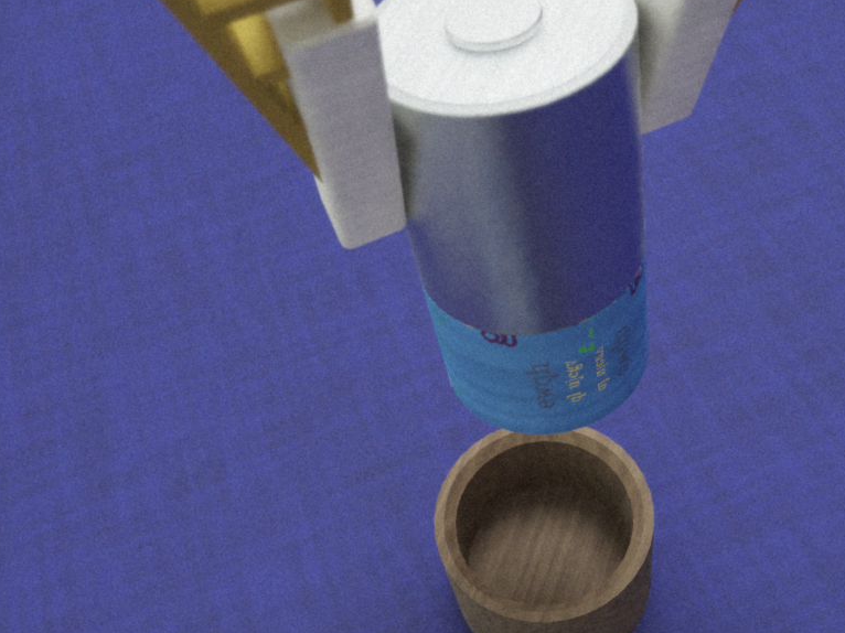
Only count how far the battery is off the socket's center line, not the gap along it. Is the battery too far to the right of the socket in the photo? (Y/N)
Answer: Y
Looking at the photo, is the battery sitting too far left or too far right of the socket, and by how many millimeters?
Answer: Too far right, 4 mm
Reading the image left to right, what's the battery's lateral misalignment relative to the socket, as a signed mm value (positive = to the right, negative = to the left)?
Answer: +4 mm
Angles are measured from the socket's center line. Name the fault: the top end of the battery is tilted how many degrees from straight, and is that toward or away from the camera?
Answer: 4 degrees away from the camera
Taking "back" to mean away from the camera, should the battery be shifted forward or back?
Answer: forward
